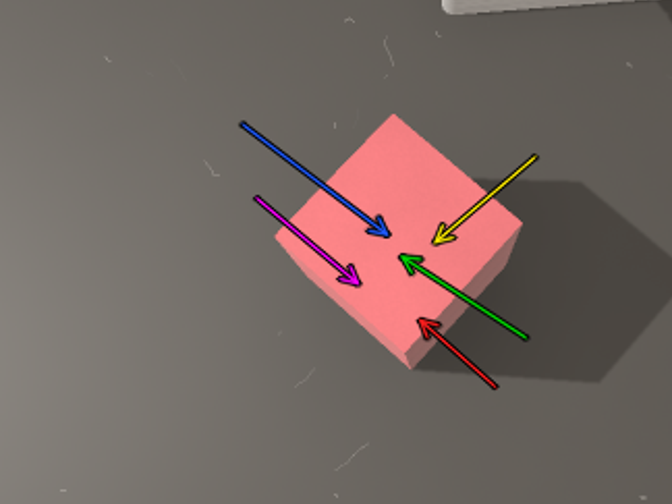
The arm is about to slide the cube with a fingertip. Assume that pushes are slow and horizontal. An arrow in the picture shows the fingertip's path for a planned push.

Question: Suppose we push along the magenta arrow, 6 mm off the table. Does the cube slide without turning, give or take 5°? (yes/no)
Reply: no
